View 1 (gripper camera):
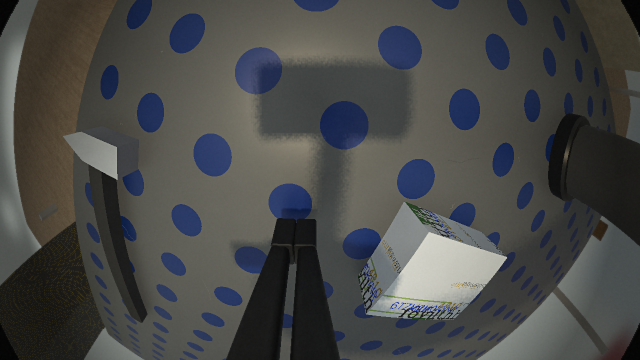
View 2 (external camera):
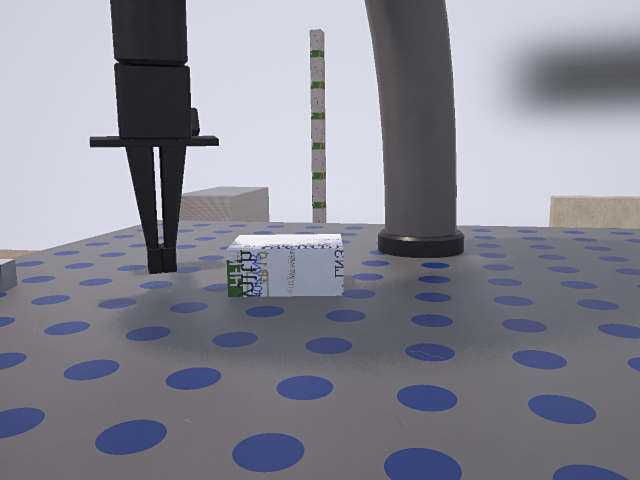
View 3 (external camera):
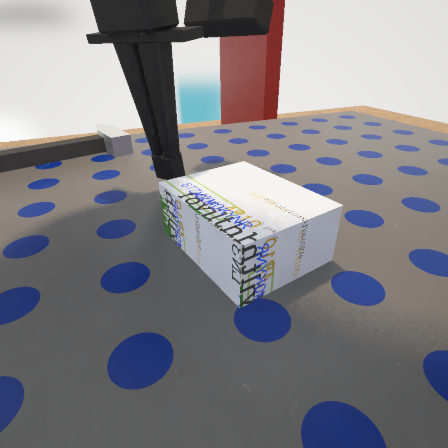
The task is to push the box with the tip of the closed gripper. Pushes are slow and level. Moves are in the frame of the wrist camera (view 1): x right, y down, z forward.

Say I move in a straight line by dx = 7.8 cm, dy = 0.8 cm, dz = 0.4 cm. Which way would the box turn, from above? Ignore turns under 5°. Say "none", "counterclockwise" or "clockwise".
clockwise
